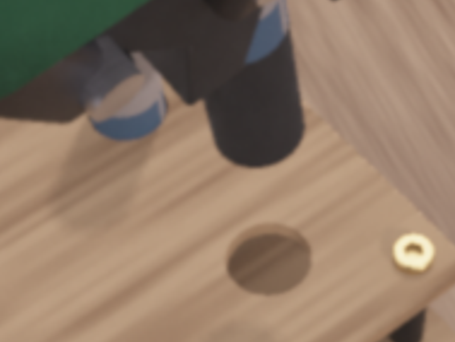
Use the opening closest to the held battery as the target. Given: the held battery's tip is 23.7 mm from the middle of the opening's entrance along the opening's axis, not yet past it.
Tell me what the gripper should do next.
Swing the held battery's top 4 degrees to the right and 3 degrees further from the camera, pivoting on its tip. Move the held battery 1.4 mm nearer to the camera. Then slide it straight in.
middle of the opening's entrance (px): [268, 258]
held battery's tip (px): [259, 131]
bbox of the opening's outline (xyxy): [225, 222, 312, 295]
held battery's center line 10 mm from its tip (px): [247, 75]
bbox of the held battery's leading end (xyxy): [214, 95, 303, 169]
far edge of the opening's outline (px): [265, 223]
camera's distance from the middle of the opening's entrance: 16.4 cm
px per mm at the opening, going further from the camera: 6.5
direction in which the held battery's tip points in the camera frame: [0.11, 0.45, 0.89]
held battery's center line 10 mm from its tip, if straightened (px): [254, 70]
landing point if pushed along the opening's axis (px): [268, 249]
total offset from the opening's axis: 1.4 mm
